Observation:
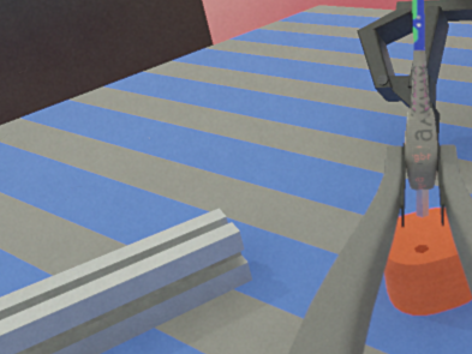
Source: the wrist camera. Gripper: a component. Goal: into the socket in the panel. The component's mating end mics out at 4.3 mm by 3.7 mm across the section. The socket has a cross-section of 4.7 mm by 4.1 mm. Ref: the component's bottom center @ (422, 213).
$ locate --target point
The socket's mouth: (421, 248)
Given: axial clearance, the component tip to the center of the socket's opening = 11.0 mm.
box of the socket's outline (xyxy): [414, 244, 428, 253]
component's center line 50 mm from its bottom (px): (419, 54)
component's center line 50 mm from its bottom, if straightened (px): (402, 56)
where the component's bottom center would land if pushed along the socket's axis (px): (426, 244)
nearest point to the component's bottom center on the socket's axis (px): (417, 218)

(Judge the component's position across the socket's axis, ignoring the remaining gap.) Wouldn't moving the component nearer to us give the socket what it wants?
Yes

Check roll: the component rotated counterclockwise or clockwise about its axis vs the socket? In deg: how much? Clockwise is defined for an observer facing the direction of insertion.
Can't tell exactly from this view: probably between 32° clockwise and 1° counterclockwise. I'd look again from closer, or from another side.

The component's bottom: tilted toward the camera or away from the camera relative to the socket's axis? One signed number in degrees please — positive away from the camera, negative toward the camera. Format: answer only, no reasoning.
-1

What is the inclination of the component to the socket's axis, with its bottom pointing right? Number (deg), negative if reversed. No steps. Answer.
-5

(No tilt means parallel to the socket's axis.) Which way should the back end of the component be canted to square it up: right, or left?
It should be canted left.
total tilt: 5°
